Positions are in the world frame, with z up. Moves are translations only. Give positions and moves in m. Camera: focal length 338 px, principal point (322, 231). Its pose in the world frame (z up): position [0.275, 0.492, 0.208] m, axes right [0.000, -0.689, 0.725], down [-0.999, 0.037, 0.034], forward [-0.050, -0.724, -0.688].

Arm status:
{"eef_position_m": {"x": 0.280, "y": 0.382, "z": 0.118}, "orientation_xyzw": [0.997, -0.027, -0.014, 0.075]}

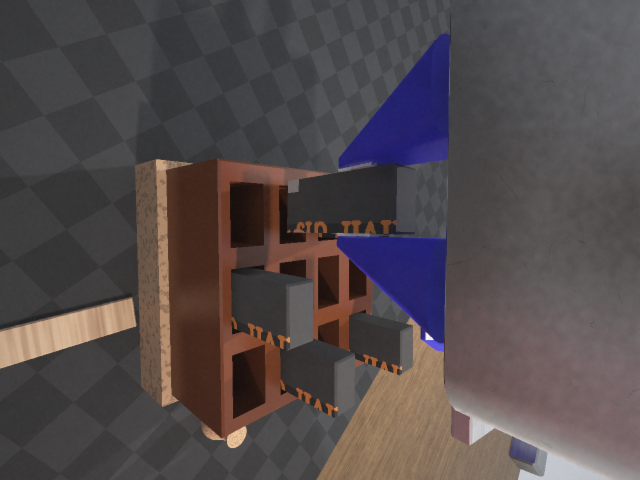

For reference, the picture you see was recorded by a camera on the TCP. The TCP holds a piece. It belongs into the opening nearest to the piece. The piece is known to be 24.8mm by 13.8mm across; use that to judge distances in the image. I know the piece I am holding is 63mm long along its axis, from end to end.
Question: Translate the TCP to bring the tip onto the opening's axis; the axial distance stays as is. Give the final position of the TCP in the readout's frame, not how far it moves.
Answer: {"x": 0.277, "y": 0.382, "z": 0.118}
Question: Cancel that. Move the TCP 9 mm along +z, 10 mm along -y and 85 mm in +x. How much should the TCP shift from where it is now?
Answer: {"x": 0.085, "y": -0.010, "z": 0.009}
